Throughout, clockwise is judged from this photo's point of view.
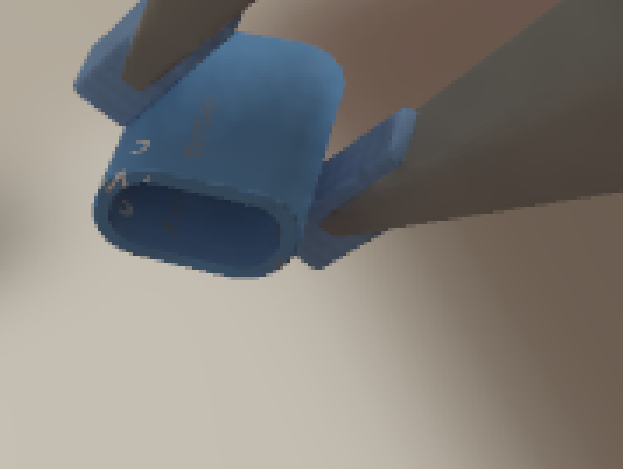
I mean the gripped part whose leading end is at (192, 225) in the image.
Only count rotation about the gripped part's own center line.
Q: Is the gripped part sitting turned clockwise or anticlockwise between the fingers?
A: Anticlockwise

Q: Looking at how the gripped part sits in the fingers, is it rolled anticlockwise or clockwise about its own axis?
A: Anticlockwise
